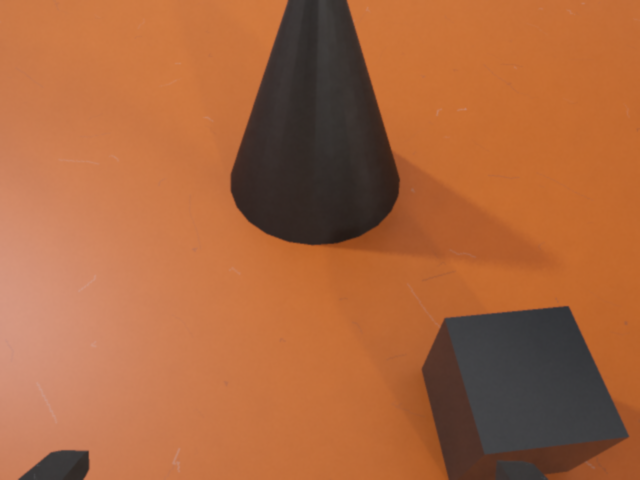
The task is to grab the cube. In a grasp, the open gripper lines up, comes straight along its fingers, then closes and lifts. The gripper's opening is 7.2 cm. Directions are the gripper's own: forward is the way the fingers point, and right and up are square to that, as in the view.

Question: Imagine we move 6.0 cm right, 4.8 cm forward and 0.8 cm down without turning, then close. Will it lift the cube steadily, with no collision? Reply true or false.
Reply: true
